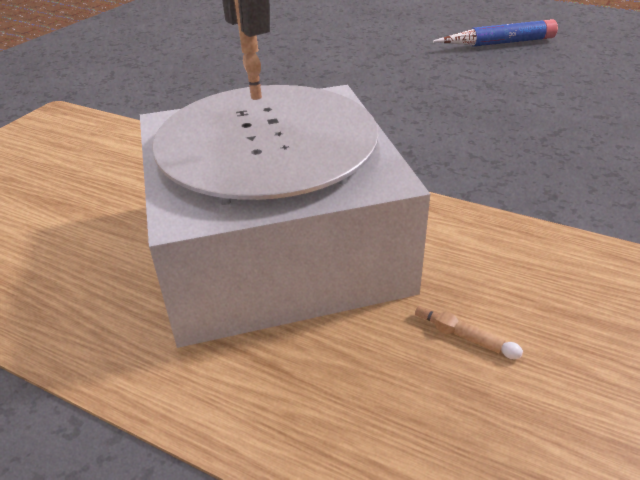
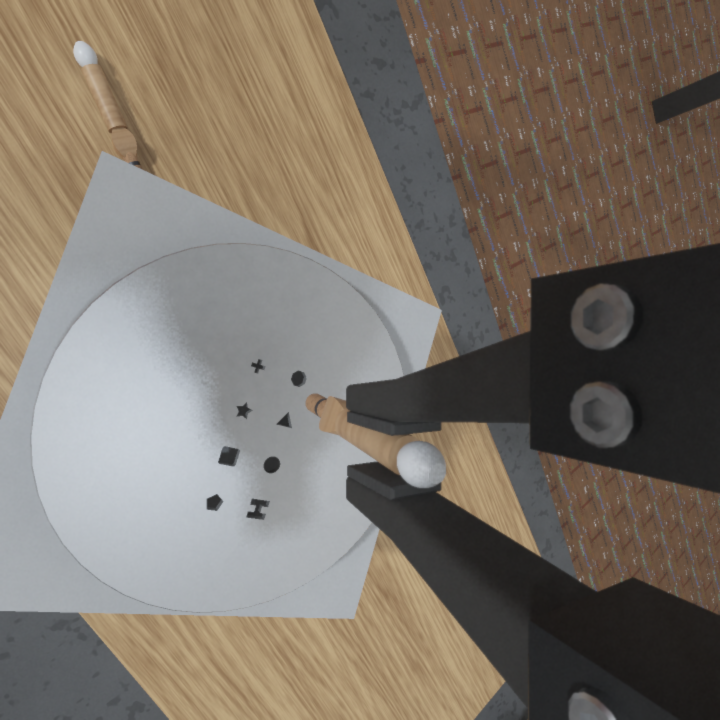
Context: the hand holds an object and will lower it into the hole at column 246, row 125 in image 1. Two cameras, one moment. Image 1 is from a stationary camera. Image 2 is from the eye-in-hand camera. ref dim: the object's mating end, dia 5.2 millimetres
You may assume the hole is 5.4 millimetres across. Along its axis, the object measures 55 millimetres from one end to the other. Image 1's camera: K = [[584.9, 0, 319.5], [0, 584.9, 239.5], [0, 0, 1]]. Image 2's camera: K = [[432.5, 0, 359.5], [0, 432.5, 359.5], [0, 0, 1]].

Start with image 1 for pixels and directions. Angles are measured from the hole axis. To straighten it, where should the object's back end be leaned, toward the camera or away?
It should be leaned toward the camera.
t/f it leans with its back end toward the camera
false
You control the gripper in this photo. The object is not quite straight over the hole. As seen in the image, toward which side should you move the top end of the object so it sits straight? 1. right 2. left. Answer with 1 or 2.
1
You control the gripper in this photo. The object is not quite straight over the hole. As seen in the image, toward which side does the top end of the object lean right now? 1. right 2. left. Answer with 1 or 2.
2
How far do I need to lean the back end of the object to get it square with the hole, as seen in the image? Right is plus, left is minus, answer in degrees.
2°
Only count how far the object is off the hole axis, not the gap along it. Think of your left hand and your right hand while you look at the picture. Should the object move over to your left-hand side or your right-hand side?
It should move over to the left-hand side.
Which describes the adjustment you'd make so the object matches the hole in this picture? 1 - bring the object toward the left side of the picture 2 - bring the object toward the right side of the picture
1
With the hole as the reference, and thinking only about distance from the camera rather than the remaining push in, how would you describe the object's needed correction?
Further from the camera
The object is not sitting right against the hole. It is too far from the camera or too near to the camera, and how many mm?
Too near to the camera, by 23.5 mm.
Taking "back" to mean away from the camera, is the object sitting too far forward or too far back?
too far forward
